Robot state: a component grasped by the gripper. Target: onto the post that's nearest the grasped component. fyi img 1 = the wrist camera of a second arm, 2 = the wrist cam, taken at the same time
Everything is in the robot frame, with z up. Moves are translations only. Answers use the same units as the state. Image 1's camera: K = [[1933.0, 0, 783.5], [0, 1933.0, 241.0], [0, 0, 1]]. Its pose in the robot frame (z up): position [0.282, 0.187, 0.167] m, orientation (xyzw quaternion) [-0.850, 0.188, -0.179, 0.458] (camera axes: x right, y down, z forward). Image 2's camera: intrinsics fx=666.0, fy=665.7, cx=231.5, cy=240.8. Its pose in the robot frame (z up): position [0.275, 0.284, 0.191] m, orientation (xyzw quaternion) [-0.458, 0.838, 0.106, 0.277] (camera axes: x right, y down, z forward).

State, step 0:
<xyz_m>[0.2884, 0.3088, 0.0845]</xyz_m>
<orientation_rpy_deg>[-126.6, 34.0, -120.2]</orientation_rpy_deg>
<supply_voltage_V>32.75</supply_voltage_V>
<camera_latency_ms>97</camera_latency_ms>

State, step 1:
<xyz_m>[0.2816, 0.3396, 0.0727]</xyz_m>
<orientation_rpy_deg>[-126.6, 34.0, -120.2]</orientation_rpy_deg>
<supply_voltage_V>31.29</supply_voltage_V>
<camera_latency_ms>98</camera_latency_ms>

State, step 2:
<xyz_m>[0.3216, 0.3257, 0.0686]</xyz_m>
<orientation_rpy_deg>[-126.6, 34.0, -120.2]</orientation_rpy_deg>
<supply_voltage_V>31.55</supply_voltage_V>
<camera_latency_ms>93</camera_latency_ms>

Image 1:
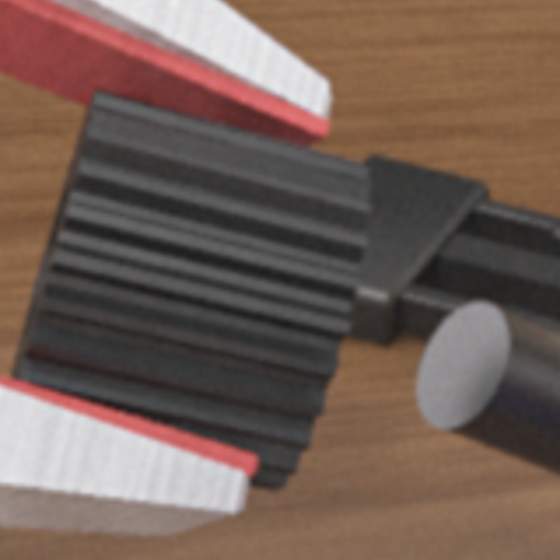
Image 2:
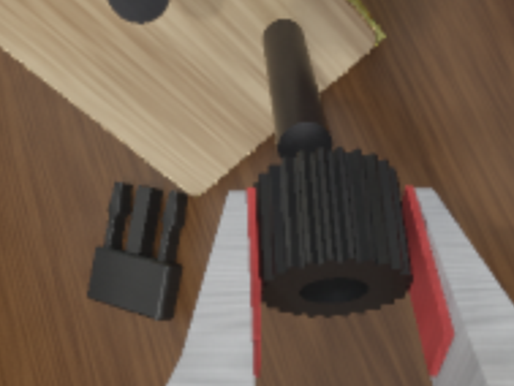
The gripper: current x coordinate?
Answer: 0.3216 m
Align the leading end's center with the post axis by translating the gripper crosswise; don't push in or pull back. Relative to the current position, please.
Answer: [0.0008, 0.0019, 0.0010]
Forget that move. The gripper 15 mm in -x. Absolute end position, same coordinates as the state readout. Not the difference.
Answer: [0.3066, 0.3257, 0.0686]
